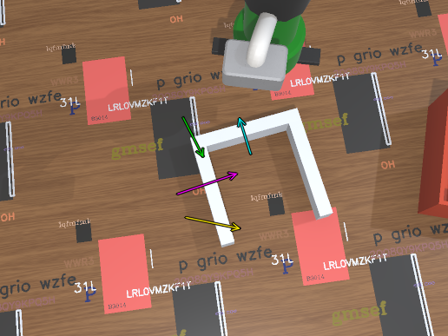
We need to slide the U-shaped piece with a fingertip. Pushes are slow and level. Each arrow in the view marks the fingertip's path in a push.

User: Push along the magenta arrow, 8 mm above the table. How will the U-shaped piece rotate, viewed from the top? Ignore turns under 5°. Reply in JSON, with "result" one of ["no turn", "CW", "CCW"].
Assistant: {"result": "no turn"}
